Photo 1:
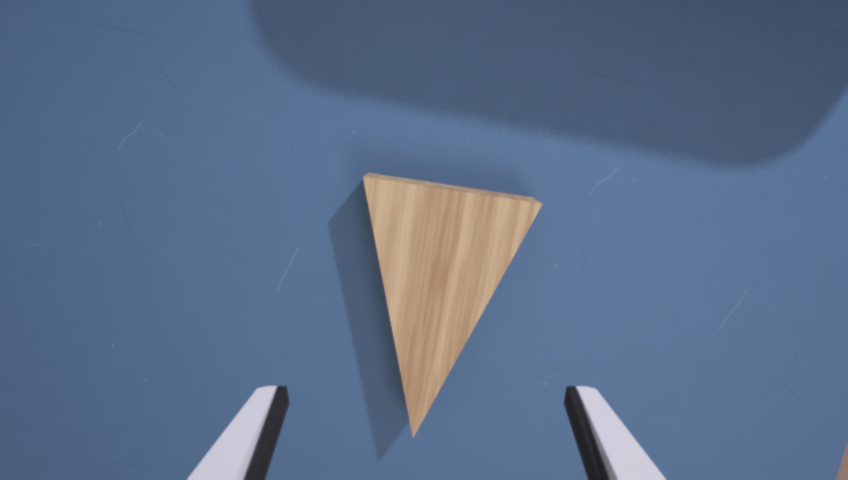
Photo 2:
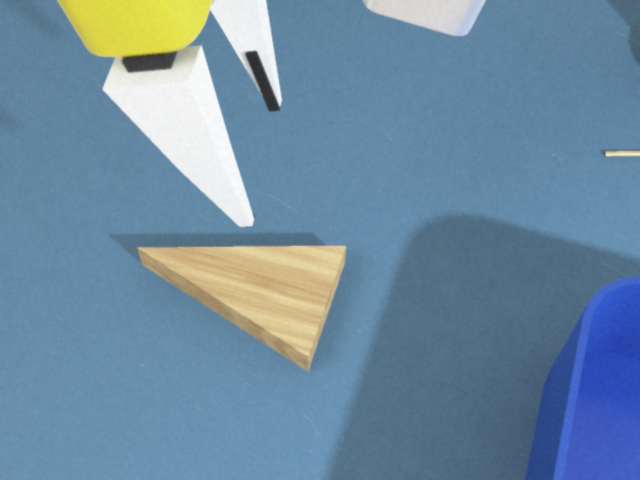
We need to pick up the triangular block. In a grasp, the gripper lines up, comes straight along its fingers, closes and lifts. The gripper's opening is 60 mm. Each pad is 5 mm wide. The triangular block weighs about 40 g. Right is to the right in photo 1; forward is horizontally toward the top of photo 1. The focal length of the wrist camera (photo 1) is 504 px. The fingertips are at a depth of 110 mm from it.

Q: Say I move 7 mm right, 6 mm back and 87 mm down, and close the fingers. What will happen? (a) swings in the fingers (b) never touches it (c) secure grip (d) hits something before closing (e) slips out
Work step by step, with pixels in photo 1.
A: Open fingertips: (366, 292) and (521, 292)
Their height above the table: 25 mm
Way in: clear.
Between the pads: nothing. They close 7 mm short of it.
Answer: b
